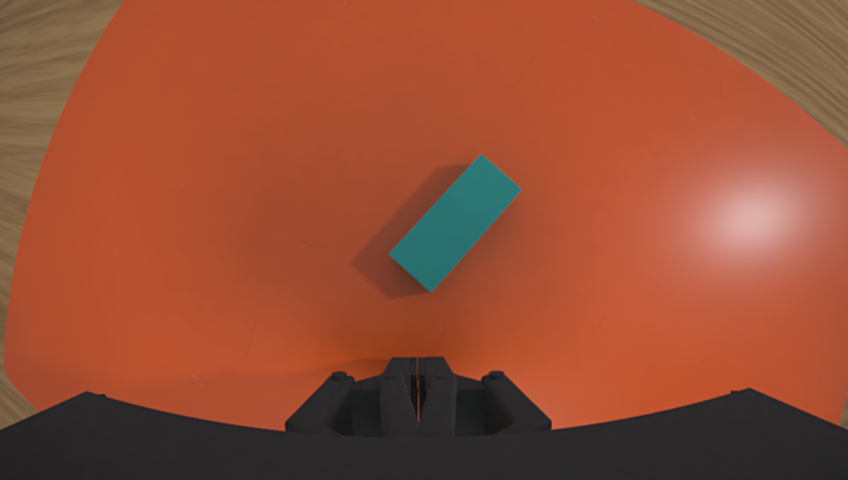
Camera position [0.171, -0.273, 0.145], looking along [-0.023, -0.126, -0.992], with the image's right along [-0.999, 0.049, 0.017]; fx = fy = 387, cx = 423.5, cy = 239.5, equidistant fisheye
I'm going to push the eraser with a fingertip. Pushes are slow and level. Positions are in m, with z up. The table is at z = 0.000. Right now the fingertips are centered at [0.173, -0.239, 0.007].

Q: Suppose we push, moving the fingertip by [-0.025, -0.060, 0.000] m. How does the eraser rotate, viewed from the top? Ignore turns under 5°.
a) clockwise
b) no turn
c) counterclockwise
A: b
